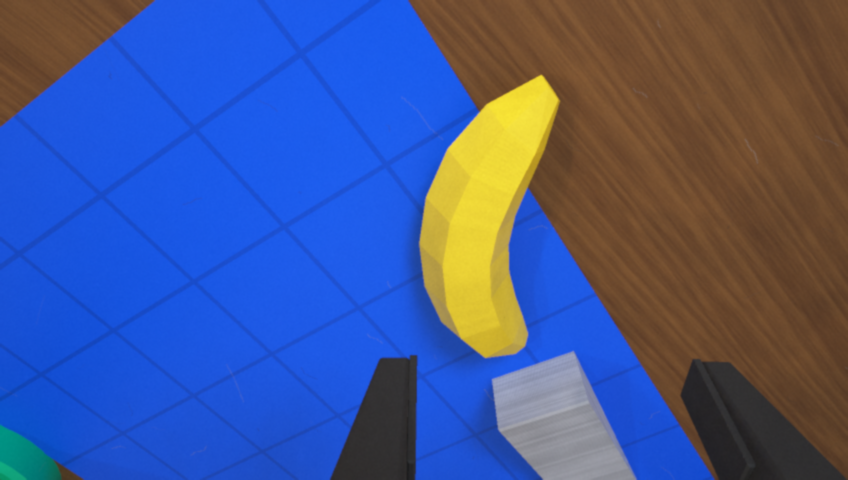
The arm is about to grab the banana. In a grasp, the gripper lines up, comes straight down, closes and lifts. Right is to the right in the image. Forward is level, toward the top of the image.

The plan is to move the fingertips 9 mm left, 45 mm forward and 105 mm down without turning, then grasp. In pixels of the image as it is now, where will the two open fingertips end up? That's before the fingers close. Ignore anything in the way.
[392, 51] and [578, 54]

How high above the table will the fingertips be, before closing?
9 mm

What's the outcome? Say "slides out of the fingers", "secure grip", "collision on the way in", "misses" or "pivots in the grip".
misses

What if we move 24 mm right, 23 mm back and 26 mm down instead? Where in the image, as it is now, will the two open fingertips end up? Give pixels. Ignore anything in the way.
[500, 363] and [716, 366]

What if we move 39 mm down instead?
[418, 274] and [637, 278]

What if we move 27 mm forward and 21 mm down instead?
[417, 226] and [681, 231]

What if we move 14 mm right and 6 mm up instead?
[480, 391] and [757, 394]

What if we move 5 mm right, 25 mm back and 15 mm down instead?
[436, 399] and [663, 402]

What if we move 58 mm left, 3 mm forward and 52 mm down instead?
[228, 241] and [436, 244]

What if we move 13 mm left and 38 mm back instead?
[368, 475] and [603, 478]
